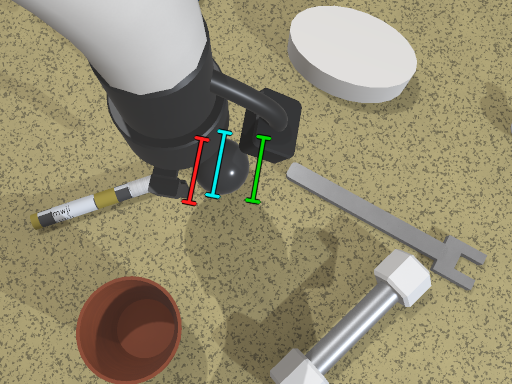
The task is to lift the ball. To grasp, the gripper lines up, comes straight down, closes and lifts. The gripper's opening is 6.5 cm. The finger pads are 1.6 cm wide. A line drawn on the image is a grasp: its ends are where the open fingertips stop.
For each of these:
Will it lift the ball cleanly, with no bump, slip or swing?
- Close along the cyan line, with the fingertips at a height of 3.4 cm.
Yes
